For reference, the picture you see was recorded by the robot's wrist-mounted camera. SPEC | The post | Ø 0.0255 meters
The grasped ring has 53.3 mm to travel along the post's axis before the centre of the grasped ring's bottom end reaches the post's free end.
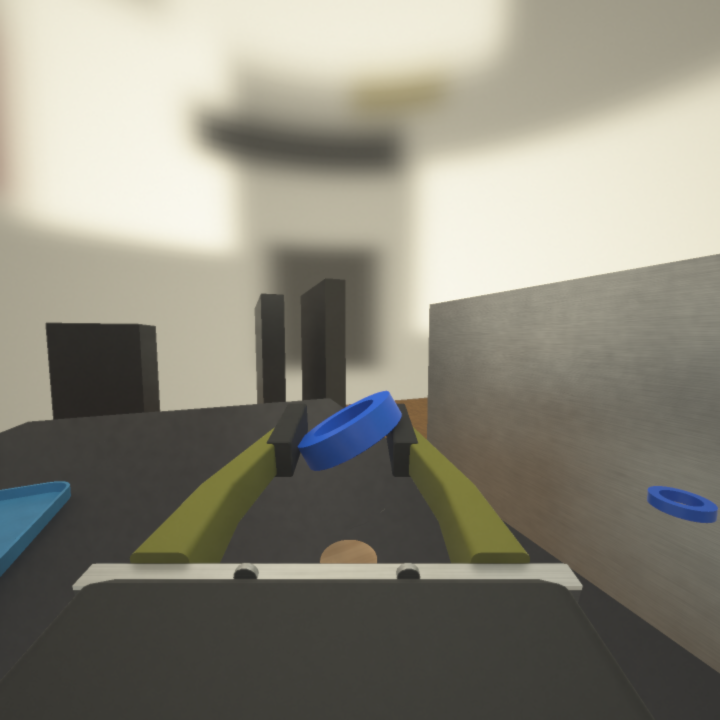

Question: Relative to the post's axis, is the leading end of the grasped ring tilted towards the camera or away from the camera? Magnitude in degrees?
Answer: 3 degrees towards
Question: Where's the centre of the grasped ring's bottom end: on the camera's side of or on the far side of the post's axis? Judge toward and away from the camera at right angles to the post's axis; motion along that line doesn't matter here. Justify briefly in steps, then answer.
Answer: Leading end at (355, 438), post at (348, 558)
Gap along the axis ≈ 53.3 mm
Pushed straight on, it lands at (355, 549)
Its miss has a component of 9.3 px away from the camera
Scale that way ≈ 1.57 px/mm
Offset = 9.3 / 1.57 = 5.9 mm
So: far side
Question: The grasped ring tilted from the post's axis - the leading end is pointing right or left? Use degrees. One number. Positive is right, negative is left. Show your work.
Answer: Leading end at (355, 438)
10 mm back along its center line: (345, 419)
If it were straight, that would be at (355, 416)
The difference has a component of 10.8 px left
At about 2.2 px/mm, that's 10.8 / 2.2 = 4.9 mm
Its rear end leans asin(4.9 / 10) = 29° that way, so its leading end points right
So: 29
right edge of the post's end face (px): (377, 558)
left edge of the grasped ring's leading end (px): (310, 464)
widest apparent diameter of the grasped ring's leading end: 107 px
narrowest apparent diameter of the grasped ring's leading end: 27 px
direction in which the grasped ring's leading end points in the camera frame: [0.49, 0.87, 0.03]
